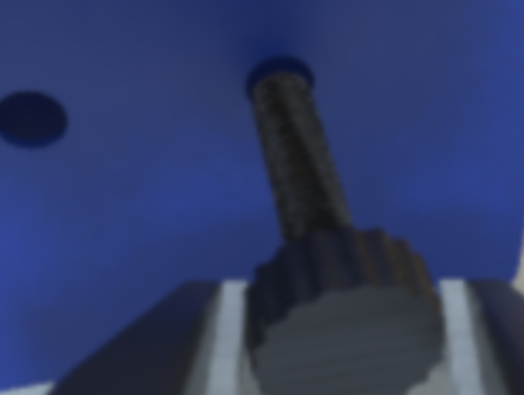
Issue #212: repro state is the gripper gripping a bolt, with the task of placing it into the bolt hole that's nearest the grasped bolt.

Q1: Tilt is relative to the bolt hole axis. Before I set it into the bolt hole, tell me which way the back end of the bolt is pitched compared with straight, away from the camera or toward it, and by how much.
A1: Toward the camera by 2°
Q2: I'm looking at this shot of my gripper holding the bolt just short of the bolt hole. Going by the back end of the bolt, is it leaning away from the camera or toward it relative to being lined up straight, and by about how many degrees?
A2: Toward the camera, 2°
